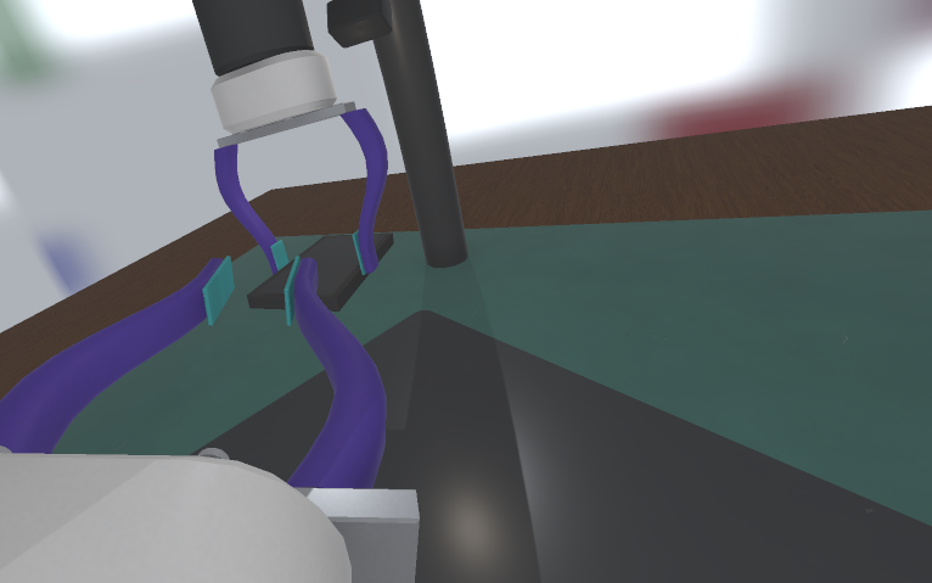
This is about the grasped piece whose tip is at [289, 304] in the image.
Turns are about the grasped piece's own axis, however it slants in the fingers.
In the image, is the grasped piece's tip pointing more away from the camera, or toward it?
toward
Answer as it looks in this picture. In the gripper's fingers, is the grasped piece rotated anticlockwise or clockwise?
clockwise
